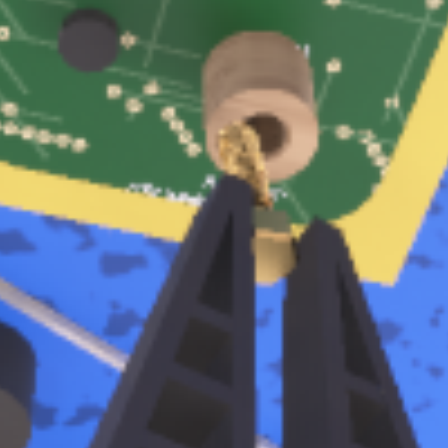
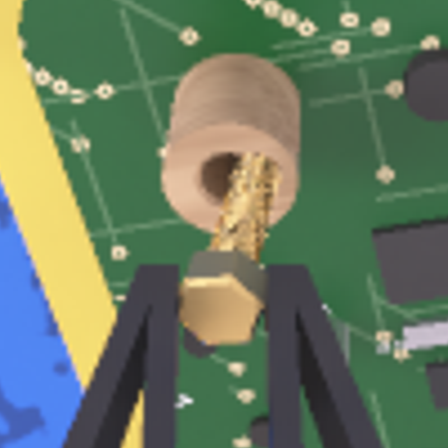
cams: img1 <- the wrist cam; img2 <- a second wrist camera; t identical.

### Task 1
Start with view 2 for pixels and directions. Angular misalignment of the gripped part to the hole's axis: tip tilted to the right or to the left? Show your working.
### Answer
Tip at (257, 172)
20 mm back along its center line: (223, 292)
If it were straight, that would be at (247, 293)
The difference has a component of 24.0 px to the left
At about 10.66 px/mm, that's 24.0 / 10.66 = 2.3 mm
Its tail end leans asin(2.3 / 20) = 7° that way, so its tip points to the right
Final answer: right
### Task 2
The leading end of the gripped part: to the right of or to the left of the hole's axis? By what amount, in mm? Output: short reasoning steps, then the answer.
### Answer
Tip at (257, 172), hole at (229, 180)
Gap along the axis ≈ 0.4 mm
Pushed straight in, it lands at (257, 169)
Its miss has a component of 26.7 px to the right
Scale that way ≈ 9.59 px/mm
Offset = 26.7 / 9.59 = 2.8 mm
Final answer: right, 2.8 mm
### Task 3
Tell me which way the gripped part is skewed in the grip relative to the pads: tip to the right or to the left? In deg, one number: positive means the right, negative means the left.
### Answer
10
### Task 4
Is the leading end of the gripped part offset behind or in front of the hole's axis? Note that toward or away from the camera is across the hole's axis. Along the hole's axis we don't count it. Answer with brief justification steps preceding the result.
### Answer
View 2: tip at (257, 172), hole at (229, 180)
View 1: tip at (236, 138), hole at (262, 136)
Let g be the gap along the axis, d the offset away from view 2's camera, and s the offset to the right in view 2
s ≈ 2.8 mm
In view 2 it looks -1.2 mm out along the axis: 0.58 g + 0.82 d - 0.01 s = -1.2
In view 1 it looks -0.1 mm out along the axis: 0.56 g - 0.64 d - 0.52 s = -0.1
Solving: g = 0.4 mm, d = -1.7 mm
Final answer: in front
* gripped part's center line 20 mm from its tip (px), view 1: (260, 242)
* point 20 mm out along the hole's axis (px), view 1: (271, 234)
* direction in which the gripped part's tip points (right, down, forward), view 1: [-0.15, -0.64, 0.75]
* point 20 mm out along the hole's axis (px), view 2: (217, 301)
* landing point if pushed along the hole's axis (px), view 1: (236, 136)
